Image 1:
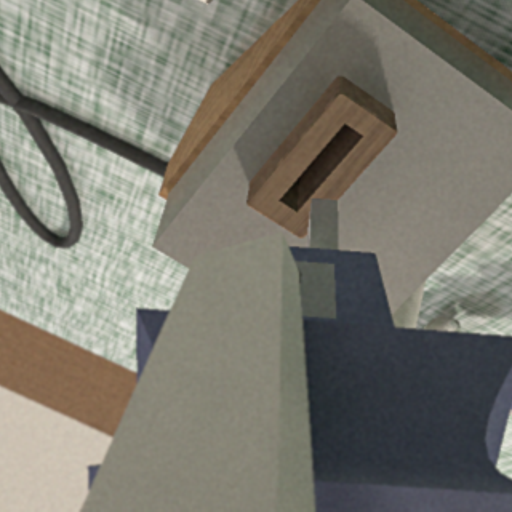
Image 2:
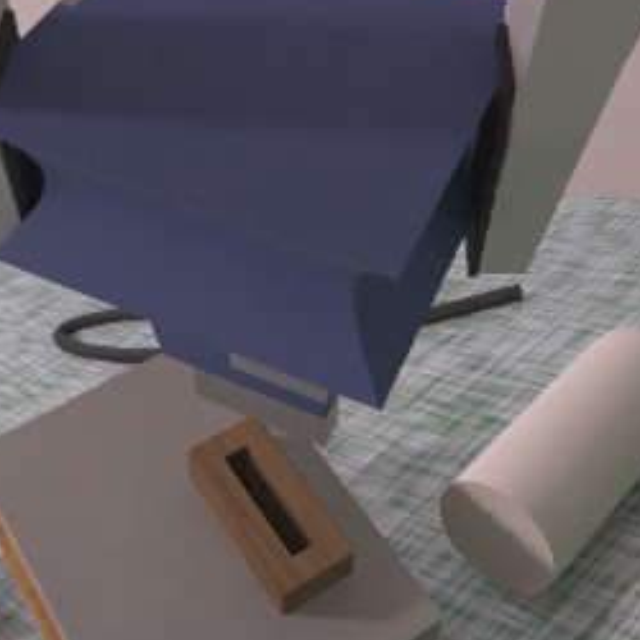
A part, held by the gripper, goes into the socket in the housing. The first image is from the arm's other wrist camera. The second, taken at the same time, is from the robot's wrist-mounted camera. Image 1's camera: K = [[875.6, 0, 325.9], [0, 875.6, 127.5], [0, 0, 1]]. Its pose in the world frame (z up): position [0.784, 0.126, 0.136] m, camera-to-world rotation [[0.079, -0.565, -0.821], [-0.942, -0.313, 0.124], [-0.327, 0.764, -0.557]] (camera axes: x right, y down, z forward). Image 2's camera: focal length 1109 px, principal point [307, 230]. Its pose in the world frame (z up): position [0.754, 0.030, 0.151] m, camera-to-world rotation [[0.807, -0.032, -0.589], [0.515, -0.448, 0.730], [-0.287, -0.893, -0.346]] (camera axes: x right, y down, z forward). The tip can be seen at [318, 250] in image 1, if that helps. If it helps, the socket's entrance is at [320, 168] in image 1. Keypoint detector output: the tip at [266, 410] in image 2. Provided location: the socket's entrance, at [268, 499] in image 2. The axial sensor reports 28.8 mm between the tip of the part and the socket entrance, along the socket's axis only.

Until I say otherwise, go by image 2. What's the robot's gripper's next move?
Turn the part 32 deg clockwise, as seen from its rear end. Then slide it straight in.

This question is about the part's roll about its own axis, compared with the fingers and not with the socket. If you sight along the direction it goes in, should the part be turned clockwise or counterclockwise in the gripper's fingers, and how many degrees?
Counterclockwise, 23 degrees

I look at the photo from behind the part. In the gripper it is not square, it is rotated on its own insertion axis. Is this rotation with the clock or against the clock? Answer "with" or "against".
with
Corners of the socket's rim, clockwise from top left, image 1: [344, 123], [363, 136], [297, 212], [278, 200]
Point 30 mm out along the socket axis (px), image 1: [319, 254]
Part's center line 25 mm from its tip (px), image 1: [317, 347]
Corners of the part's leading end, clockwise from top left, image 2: [212, 376], [334, 425], [322, 447], [200, 397]
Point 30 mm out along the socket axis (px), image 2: [266, 407]
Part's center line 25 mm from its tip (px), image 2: [264, 314]
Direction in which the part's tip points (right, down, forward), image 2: [-0.02, 0.65, 0.76]
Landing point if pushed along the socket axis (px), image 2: [268, 498]
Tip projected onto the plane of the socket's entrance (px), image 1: [319, 169]
